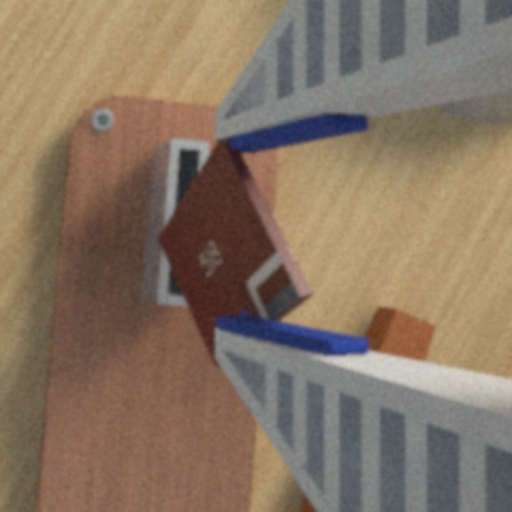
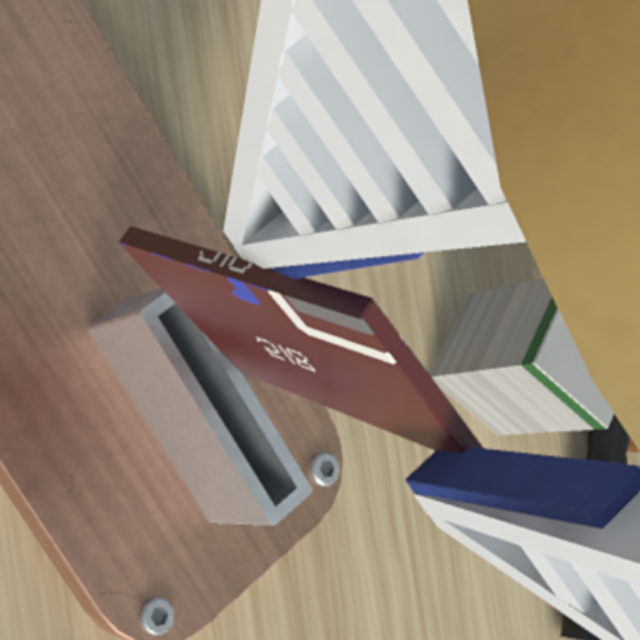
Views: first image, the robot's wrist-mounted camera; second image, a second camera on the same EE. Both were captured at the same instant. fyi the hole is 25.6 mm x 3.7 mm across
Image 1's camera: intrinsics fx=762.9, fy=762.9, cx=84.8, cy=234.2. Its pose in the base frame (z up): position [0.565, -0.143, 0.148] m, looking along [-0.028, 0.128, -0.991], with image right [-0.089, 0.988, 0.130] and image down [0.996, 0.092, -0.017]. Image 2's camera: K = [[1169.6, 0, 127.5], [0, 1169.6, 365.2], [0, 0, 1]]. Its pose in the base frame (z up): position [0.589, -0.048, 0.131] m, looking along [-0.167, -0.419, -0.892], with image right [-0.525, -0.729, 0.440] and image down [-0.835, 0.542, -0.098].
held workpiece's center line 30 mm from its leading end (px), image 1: (259, 220)
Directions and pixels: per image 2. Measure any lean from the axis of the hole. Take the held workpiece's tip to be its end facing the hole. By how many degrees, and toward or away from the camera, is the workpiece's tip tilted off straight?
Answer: 9 degrees, toward the camera.
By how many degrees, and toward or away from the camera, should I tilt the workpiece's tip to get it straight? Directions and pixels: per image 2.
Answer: 9 degrees, away from the camera.
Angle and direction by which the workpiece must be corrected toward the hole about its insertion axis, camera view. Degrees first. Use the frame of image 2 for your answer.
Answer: 22° clockwise
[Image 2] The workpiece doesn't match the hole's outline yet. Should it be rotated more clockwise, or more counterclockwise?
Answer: It should be rotated more clockwise.
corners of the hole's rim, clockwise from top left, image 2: (157, 316), (181, 298), (297, 488), (275, 507)
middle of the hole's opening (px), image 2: (228, 404)
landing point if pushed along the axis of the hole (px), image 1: (182, 297)
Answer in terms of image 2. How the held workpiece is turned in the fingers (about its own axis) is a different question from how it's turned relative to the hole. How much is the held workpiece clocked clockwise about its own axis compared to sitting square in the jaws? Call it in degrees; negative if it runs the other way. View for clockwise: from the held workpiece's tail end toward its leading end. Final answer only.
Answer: -16
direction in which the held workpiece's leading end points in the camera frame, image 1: [-0.18, 0.43, 0.89]
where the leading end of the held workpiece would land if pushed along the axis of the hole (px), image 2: (162, 309)
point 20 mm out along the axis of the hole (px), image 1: (218, 217)
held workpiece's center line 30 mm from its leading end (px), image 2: (409, 382)
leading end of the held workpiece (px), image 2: (186, 302)
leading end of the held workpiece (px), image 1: (190, 299)
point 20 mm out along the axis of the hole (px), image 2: (336, 389)
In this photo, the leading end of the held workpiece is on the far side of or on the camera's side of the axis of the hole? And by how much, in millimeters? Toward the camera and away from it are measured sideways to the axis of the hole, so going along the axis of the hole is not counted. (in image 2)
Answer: camera's side, 5.8 mm
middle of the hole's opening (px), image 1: (183, 222)
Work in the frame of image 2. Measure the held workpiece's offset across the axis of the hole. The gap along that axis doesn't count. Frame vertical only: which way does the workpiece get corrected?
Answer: Toward the bottom
